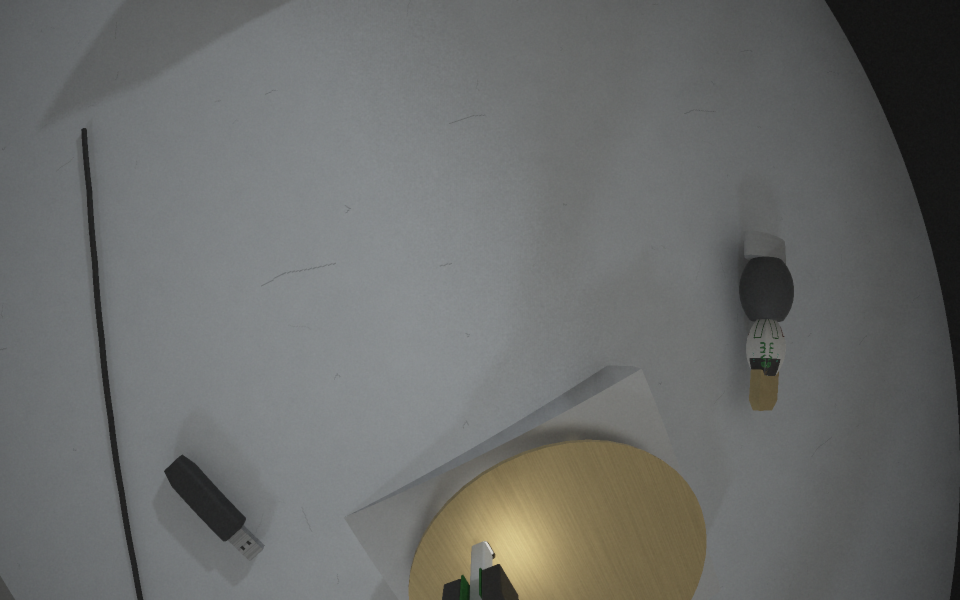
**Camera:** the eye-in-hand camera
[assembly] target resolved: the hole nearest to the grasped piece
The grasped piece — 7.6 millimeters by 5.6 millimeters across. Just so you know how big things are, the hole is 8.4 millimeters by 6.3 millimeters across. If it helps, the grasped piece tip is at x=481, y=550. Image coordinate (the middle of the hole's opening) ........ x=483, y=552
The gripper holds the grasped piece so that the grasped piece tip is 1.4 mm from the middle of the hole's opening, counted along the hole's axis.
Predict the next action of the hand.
Swing the grasped piece's rear end 6.7° right, pivoting on its leading end. Move the grasped piece 0.5 mm right and 1.7 mm to the far side. Then slide it straight in.

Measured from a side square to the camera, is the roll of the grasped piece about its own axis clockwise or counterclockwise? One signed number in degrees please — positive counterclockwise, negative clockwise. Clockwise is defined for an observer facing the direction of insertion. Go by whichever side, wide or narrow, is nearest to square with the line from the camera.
25.7
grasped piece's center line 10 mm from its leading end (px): x=481, y=564
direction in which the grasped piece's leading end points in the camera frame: [0.00, 0.00, 1.00]
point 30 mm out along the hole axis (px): x=495, y=596
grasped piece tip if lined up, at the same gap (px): x=484, y=554
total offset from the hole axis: 1.8 mm
